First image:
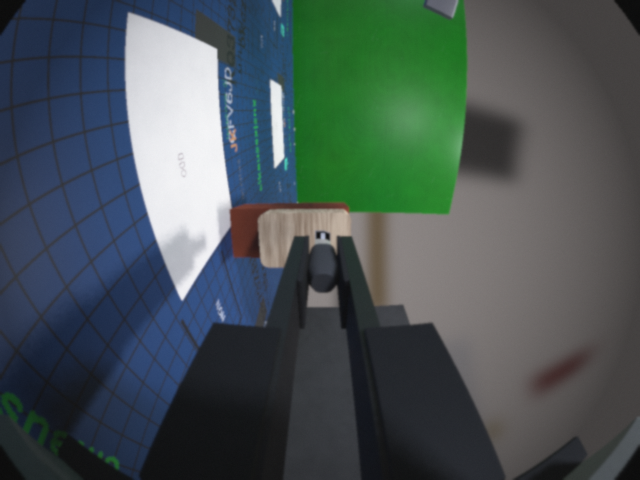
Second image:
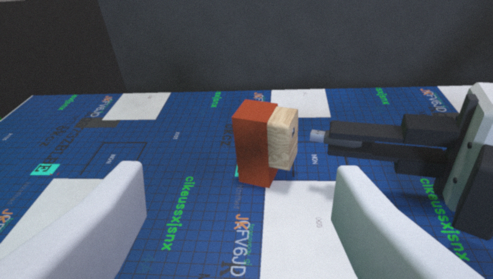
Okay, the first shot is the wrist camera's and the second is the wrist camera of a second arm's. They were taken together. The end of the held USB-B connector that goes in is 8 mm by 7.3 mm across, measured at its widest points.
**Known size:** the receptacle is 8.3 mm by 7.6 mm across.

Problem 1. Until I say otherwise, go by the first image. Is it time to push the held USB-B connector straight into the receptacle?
Yes. It's lined up and straight, so push it straight in.
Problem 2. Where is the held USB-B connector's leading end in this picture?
[322, 246]
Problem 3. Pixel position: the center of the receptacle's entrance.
[322, 238]
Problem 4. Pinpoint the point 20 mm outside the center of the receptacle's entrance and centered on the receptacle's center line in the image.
[322, 249]
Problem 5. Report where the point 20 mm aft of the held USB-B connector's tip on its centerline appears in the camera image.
[322, 260]
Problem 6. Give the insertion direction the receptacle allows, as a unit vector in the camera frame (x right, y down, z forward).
[0.01, -0.25, 0.97]
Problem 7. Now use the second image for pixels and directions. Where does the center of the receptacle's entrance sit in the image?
[293, 131]
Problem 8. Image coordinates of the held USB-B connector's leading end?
[311, 134]
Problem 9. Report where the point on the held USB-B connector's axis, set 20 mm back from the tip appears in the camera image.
[334, 138]
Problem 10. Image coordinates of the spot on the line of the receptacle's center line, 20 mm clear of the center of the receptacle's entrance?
[315, 135]
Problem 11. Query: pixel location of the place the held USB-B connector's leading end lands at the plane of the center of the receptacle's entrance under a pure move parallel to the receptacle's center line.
[293, 132]
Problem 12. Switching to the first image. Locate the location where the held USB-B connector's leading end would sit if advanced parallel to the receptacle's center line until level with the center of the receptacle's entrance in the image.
[322, 238]
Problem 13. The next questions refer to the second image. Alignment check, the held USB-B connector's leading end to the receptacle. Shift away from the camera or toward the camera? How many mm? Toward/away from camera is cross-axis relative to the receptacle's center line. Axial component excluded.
0.0 mm
